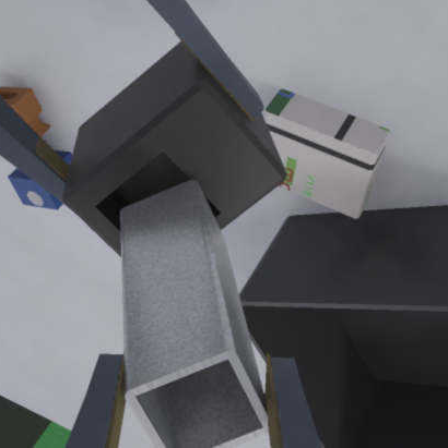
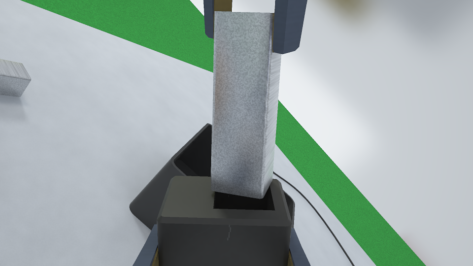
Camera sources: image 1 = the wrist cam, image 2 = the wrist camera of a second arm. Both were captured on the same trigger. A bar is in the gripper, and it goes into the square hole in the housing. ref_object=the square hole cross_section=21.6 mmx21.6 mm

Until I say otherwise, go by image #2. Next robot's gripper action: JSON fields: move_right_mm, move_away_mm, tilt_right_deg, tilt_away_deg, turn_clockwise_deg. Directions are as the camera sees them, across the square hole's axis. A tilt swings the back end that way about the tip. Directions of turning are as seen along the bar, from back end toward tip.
{"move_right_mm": 0.4, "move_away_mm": -5.4, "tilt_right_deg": 0, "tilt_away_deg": -4, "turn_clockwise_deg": -17}
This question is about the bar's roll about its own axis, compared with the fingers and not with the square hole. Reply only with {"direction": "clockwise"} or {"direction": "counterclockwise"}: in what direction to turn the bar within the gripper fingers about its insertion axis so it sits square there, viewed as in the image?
{"direction": "clockwise"}
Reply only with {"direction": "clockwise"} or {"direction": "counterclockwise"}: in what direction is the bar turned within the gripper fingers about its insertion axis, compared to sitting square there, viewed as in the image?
{"direction": "counterclockwise"}
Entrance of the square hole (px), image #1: [158, 209]
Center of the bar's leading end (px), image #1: [173, 227]
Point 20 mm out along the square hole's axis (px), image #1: [159, 249]
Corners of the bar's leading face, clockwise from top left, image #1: [118, 210], [195, 177], [226, 243], [152, 273]
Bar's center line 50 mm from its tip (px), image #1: [193, 362]
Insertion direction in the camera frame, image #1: [-0.07, -0.37, 0.93]
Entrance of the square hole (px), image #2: [243, 194]
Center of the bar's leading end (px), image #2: [242, 184]
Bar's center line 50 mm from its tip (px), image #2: [249, 52]
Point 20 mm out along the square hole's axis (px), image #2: [245, 144]
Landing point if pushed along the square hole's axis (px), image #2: [242, 187]
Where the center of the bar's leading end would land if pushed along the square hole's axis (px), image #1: [173, 224]
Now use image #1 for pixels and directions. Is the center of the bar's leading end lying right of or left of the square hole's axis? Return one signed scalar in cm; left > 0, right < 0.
-0.34
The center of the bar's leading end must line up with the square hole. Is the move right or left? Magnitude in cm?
Left, 0.34 cm
